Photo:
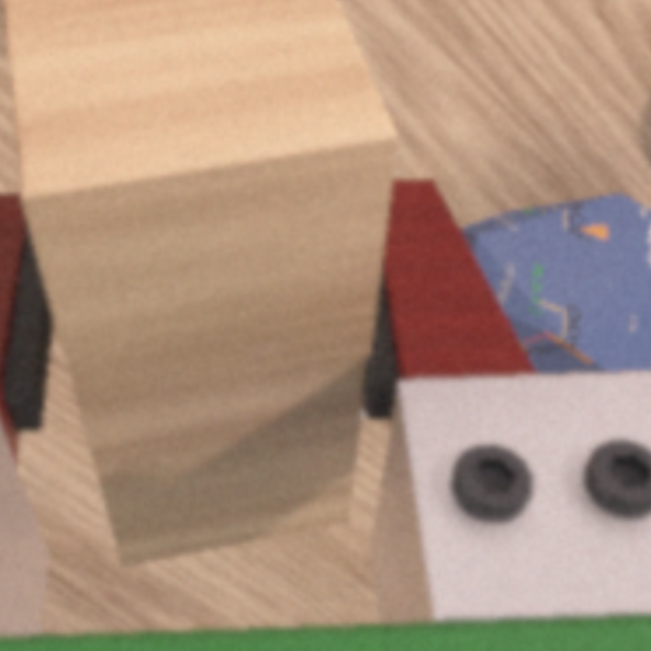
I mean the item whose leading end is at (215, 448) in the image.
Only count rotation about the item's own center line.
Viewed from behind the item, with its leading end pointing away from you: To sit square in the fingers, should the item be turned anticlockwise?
no
